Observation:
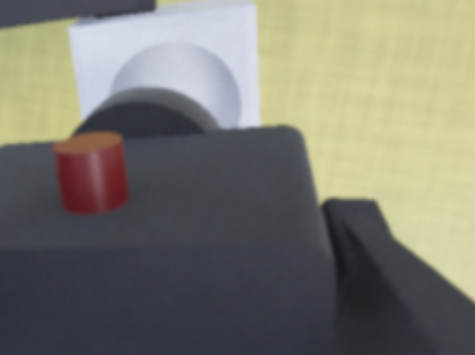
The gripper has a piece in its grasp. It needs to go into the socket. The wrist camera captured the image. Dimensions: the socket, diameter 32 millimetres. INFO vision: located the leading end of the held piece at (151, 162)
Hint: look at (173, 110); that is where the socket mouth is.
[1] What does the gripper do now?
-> Tilt the piece's back end 6° right, pivoting on its tip. Move the piece 3.2 mm right and 3.7 mm toward the camera. Then slide it straight in.
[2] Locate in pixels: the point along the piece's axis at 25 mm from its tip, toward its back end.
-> (129, 210)
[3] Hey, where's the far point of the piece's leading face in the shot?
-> (143, 229)
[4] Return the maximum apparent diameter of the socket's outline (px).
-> 135
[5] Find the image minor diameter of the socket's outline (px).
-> 132
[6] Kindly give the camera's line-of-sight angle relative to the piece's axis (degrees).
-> 20
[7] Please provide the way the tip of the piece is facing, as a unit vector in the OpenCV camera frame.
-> [0.21, -0.41, 0.89]
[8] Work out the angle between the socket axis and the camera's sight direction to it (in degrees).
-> 14
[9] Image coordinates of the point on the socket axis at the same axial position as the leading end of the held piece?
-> (170, 147)
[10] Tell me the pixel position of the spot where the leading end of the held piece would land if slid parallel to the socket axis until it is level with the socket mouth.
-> (158, 124)
